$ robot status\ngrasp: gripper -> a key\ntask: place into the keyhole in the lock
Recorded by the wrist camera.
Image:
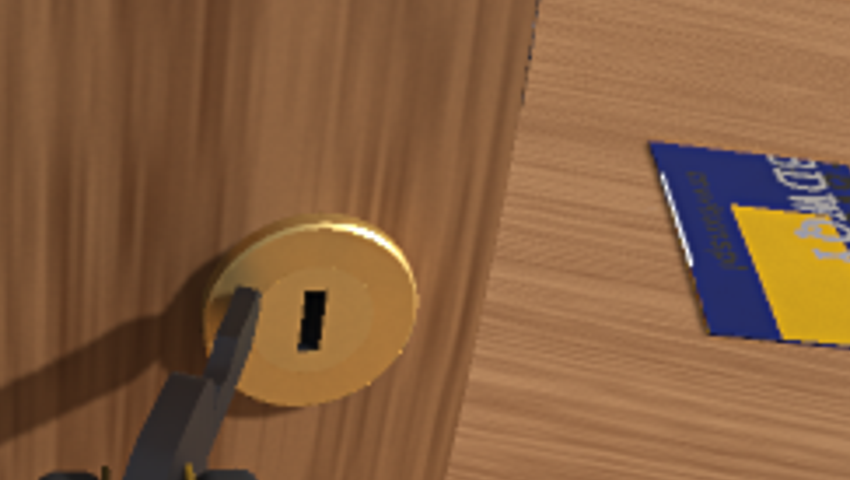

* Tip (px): (250, 301)
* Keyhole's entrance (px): (312, 321)
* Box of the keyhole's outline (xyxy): [297, 289, 327, 351]
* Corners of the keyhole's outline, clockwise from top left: (305, 290), (327, 289), (319, 350), (297, 351)
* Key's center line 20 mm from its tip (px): (205, 408)
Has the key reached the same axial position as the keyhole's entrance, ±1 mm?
Yes
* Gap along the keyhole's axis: 1 mm
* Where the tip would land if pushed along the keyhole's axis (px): (249, 298)
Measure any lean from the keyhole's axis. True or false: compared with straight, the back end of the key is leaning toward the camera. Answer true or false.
true
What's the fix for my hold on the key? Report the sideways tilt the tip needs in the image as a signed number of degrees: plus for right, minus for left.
-20°
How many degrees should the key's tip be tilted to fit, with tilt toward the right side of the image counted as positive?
-20°
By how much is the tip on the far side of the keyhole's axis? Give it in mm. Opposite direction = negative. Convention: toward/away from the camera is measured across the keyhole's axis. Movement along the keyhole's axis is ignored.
-5
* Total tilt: 21°
